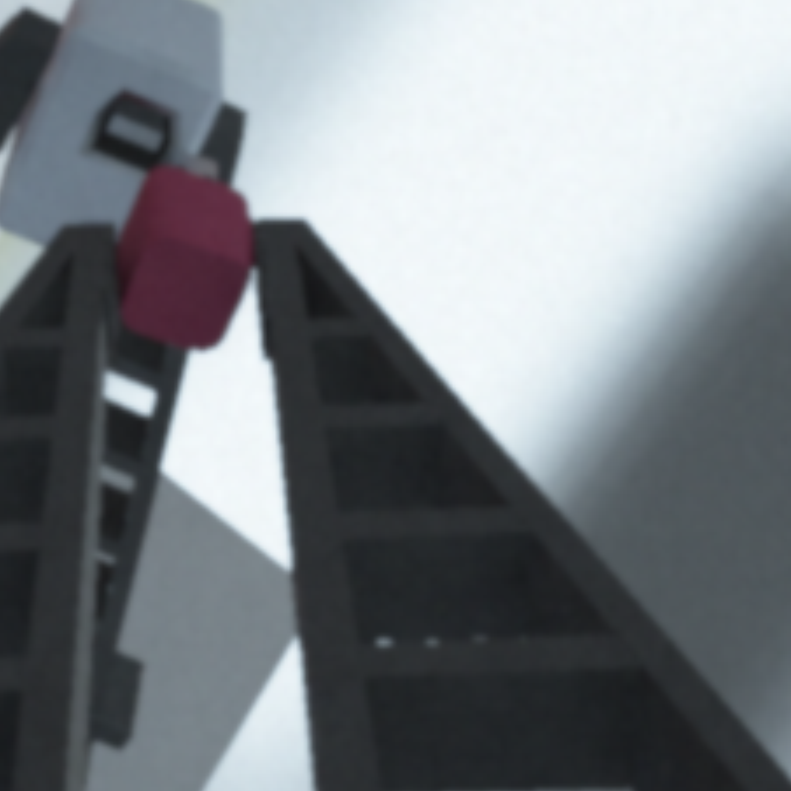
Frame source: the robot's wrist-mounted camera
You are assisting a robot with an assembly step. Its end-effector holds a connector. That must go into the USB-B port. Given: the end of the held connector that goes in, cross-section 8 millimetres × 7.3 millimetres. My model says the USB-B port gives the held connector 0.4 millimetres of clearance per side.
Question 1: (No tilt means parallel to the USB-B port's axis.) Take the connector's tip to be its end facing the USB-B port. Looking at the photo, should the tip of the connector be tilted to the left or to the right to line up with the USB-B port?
To the right.

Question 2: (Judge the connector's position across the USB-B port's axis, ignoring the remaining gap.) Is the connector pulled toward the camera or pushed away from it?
pushed

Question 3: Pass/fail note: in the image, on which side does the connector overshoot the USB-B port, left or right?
Right
